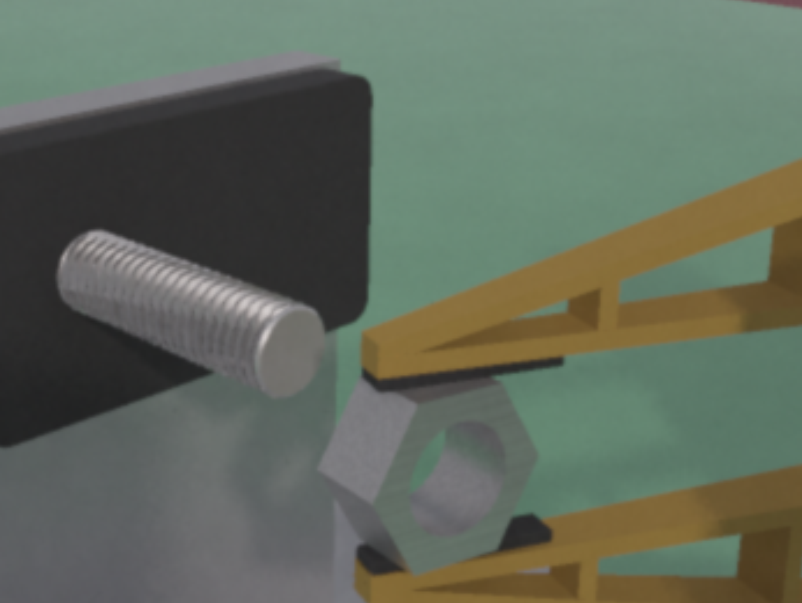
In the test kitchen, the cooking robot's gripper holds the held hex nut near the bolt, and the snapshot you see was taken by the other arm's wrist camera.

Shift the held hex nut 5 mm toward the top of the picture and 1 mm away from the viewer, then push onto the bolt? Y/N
No. Tilt the held hex nut's rear end 4° toward the top of the picture and 10° away from the viewer, pivoting on its leading end. Then make that move, and slide it straight on.
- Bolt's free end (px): [293, 352]
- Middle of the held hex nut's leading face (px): [399, 445]
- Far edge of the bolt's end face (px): [321, 364]
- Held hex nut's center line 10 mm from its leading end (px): [457, 478]
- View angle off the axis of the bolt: 49°
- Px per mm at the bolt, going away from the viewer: 5.5
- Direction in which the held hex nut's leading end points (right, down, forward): [-0.50, -0.21, 0.84]
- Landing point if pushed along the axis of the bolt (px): [269, 389]
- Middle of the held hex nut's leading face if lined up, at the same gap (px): [423, 405]
